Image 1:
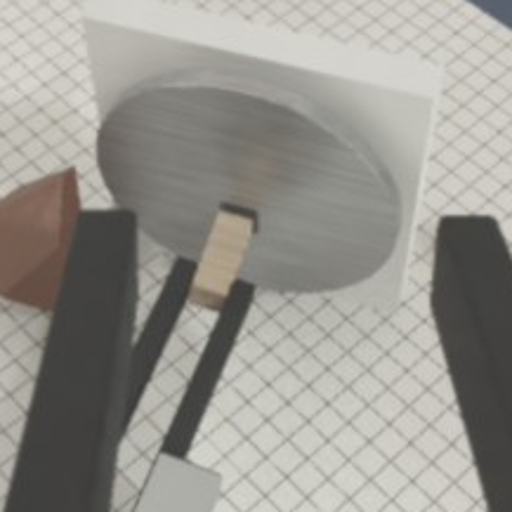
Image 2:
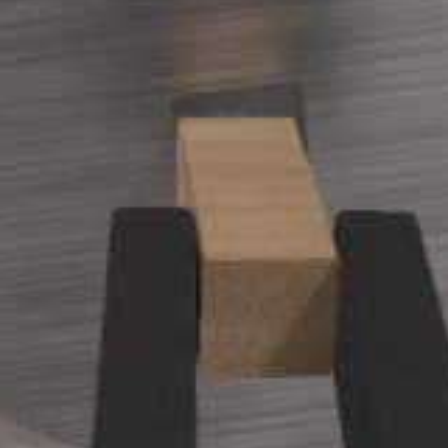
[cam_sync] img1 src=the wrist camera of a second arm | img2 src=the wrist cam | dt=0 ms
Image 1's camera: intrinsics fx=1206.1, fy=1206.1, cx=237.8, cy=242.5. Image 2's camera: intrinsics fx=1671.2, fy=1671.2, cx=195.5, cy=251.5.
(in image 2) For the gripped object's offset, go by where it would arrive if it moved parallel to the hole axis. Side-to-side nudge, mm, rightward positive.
1 mm
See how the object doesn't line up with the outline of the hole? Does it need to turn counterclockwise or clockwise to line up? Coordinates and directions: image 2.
counterclockwise
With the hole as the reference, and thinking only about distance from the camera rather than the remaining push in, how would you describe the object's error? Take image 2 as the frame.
Further from the camera than the target
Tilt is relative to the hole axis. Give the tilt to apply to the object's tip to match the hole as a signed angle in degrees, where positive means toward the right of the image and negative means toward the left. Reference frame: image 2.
+2.5°
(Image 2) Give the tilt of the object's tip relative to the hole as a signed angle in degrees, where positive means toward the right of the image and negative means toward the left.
-2.5°
